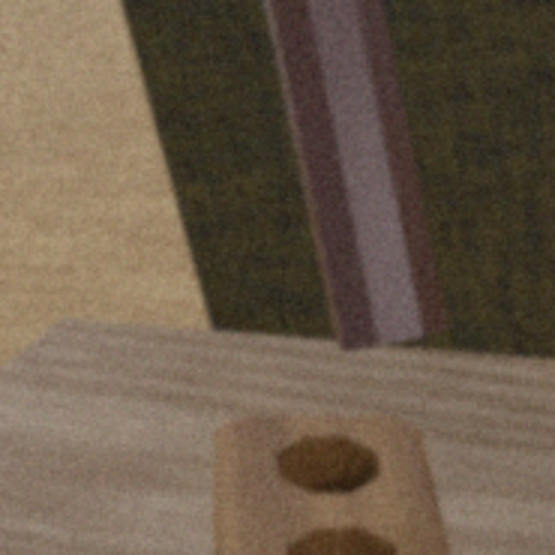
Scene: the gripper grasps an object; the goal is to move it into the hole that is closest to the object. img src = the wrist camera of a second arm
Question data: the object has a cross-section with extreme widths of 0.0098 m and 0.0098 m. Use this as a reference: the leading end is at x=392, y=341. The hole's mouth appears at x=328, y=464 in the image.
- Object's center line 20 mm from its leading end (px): x=348, y=125
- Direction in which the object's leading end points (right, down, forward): [0.22, 0.97, 0.12]
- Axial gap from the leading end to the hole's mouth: 14.8 mm
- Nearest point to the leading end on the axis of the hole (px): x=335, y=332
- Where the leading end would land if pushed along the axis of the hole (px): x=382, y=473

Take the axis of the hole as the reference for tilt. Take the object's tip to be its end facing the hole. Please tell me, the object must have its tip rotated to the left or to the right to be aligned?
To the left.

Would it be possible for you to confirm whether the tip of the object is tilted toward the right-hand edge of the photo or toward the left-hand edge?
It is tilted toward the right-hand edge.

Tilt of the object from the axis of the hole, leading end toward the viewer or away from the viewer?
Toward

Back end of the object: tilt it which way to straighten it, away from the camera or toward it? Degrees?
Toward the camera, 27°

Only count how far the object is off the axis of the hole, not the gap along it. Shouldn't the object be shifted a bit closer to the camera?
No

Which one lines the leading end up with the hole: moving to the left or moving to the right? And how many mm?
5.4 mm left
